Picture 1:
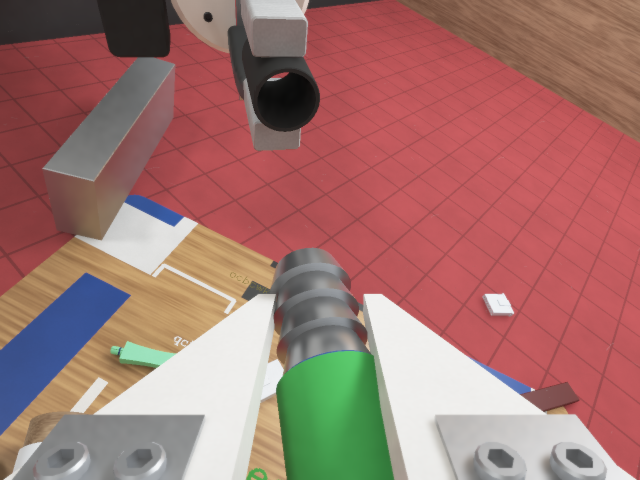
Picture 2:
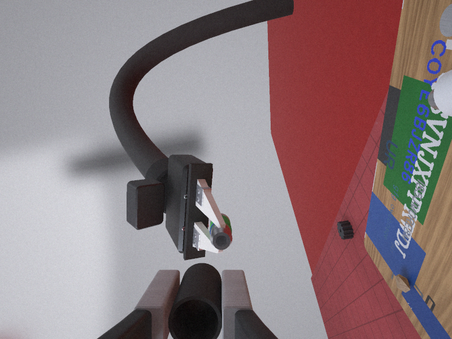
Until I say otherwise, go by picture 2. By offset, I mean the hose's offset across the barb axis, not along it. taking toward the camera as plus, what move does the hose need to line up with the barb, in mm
+3.7 mm
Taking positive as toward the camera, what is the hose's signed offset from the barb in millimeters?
-3.7 mm
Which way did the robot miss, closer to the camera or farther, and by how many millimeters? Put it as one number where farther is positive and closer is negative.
+3.7 mm
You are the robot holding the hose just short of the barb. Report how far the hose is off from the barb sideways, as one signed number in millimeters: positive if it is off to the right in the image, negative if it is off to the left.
-11.5 mm
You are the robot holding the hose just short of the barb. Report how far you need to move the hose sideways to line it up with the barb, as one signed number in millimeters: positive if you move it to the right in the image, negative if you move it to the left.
+11.5 mm
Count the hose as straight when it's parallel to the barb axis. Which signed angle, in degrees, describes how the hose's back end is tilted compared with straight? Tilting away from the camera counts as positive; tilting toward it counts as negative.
-2°
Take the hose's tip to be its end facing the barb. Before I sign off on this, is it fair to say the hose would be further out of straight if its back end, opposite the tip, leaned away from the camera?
No
